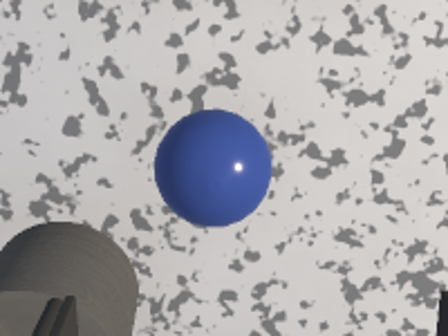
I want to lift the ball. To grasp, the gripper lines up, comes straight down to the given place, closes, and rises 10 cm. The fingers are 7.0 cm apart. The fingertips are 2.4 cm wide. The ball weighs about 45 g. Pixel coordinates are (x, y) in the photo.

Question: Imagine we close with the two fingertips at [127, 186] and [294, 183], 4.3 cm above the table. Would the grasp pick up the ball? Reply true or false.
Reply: false
